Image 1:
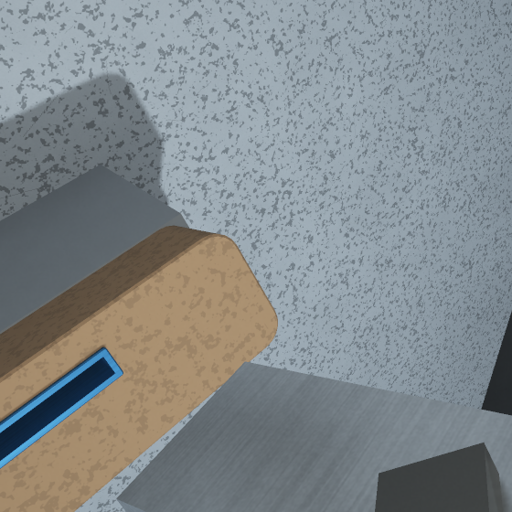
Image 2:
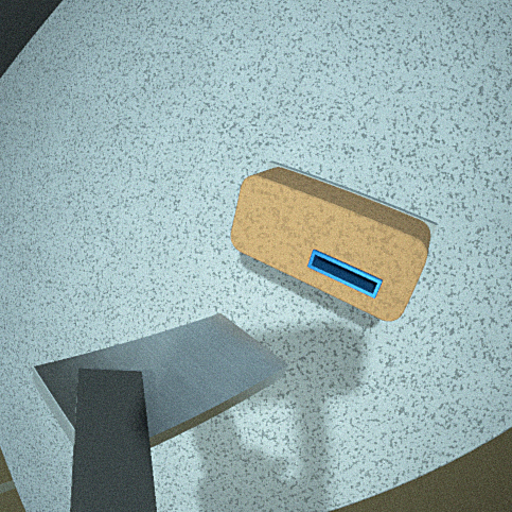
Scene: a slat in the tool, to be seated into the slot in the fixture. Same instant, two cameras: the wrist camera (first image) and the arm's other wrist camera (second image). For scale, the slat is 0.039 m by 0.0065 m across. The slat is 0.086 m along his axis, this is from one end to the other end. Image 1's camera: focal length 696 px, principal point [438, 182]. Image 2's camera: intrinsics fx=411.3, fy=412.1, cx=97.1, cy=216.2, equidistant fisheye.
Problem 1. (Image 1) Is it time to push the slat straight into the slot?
Not yet. Tilt the slat's back end 13° to the left, pivoting on its tip. Shift the slat 9 mm to the left and 15 mm toward the bottom of the picture. Then slide it straight in.
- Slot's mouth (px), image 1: [50, 409]
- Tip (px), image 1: [192, 433]
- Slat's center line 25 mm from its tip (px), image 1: [269, 457]
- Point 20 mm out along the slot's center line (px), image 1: [70, 428]
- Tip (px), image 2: [250, 343]
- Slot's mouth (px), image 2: [344, 273]
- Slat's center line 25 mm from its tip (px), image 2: [209, 362]
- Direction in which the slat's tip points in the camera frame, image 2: [0.85, -0.07, 0.52]
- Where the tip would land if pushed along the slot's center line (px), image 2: [316, 276]
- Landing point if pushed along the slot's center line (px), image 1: [80, 355]

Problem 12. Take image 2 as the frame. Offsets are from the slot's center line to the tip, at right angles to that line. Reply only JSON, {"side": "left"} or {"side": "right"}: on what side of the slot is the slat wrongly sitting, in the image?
{"side": "left"}

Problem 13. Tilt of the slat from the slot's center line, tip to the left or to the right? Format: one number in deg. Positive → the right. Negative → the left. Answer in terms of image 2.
+11

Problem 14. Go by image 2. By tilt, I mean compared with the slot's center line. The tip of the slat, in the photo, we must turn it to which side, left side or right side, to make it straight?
left

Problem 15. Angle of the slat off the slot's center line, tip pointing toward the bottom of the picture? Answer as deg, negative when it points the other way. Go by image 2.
+6
